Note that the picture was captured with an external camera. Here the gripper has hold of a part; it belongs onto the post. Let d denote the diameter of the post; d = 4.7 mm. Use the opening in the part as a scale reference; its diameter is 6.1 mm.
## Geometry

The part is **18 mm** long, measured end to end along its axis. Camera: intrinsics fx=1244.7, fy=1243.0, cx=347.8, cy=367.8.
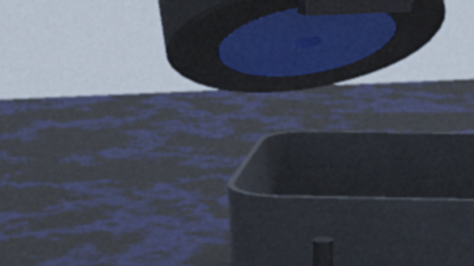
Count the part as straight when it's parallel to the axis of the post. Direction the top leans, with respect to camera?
Away from the camera.
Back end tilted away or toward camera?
away
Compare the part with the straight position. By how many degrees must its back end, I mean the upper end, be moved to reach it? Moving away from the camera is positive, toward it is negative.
-28°
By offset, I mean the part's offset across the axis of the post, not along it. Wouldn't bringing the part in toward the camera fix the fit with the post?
No
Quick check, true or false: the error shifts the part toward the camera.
True
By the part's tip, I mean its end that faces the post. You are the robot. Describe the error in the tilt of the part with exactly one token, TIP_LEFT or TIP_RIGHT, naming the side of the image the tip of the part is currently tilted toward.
TIP_RIGHT
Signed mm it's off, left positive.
2.9 mm
